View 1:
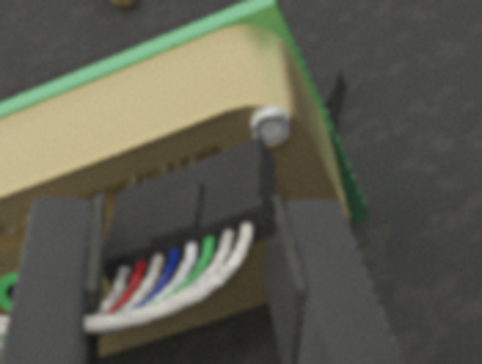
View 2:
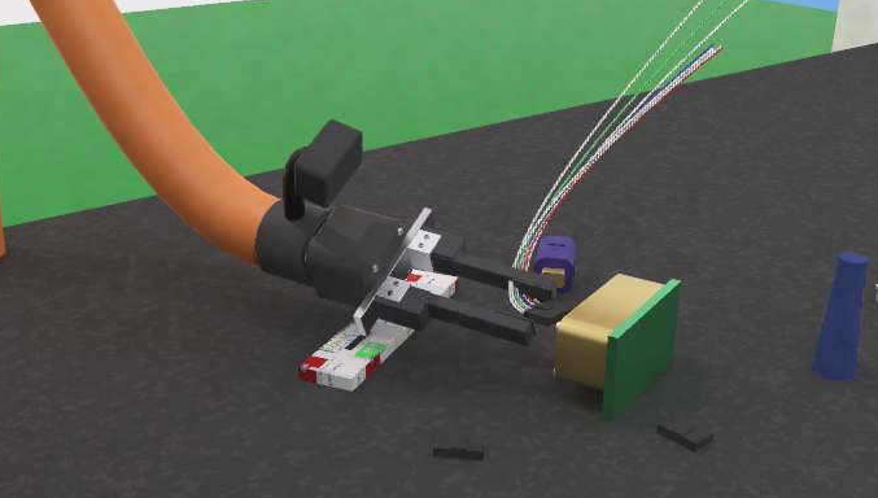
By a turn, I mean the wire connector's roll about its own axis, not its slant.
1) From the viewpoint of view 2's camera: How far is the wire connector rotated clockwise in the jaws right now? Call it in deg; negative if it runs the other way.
32

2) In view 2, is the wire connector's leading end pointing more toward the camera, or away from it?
Toward

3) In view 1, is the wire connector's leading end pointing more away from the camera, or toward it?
Away

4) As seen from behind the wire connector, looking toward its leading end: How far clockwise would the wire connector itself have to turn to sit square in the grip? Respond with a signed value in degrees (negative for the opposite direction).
32

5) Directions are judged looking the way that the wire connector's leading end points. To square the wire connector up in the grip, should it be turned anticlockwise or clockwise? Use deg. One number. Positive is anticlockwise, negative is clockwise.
-32

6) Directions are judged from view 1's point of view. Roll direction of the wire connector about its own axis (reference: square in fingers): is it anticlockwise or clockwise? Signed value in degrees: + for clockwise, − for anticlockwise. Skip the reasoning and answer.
-32
